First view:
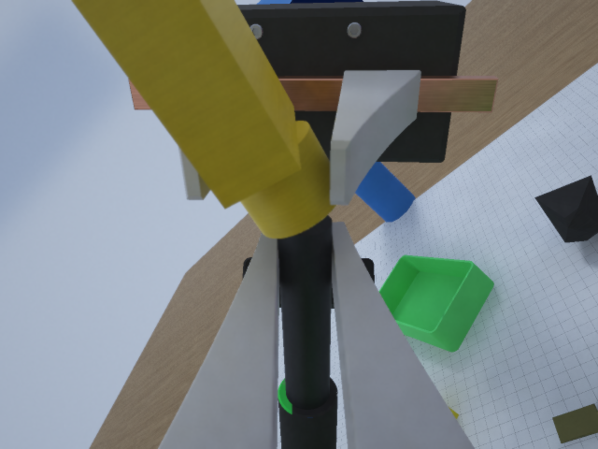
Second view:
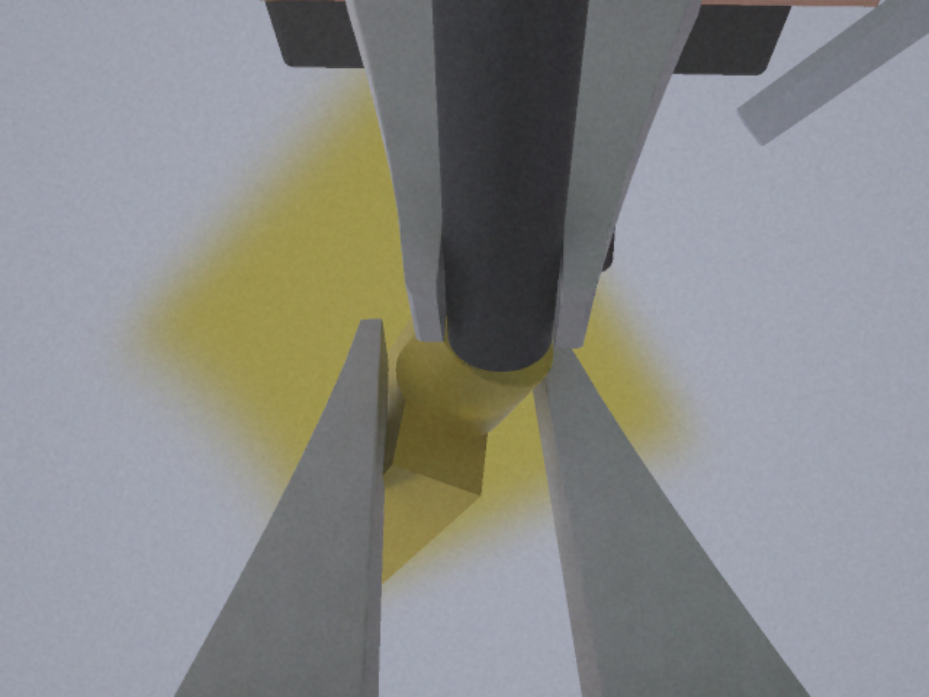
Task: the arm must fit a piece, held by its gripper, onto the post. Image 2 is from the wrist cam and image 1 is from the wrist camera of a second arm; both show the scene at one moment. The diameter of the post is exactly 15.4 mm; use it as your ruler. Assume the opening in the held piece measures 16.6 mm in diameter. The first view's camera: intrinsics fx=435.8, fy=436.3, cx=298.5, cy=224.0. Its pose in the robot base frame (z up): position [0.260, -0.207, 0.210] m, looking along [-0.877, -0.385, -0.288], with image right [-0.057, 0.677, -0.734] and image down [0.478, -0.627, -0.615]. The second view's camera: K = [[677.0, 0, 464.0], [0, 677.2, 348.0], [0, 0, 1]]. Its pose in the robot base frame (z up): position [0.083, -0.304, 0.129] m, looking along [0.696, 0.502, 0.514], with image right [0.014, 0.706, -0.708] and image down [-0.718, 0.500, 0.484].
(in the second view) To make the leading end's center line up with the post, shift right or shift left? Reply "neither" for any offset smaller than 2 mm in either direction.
neither

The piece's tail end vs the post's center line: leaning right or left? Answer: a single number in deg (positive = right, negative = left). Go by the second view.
-27

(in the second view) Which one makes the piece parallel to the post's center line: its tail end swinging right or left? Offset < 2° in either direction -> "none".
right

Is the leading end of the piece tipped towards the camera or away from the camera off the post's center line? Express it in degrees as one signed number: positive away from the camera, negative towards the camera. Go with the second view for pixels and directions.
-4

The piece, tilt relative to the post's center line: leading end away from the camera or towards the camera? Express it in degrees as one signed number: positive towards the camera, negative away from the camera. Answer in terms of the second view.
4

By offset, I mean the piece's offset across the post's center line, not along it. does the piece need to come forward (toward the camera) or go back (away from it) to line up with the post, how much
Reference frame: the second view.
forward, 10.6 mm

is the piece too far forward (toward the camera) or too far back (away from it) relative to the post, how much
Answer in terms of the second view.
too far back, 10.6 mm
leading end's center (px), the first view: (301, 207)
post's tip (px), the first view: (304, 221)
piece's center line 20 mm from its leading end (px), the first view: (258, 139)
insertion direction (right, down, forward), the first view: [0.02, 0.88, 0.48]
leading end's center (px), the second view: (496, 329)
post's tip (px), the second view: (499, 333)
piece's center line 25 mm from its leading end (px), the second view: (435, 404)
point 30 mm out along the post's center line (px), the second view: (496, 452)
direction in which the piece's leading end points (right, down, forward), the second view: [0.44, -0.56, -0.70]
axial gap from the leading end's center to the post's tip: 9.6 mm
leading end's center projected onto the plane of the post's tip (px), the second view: (498, 285)
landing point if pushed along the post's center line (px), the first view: (302, 241)
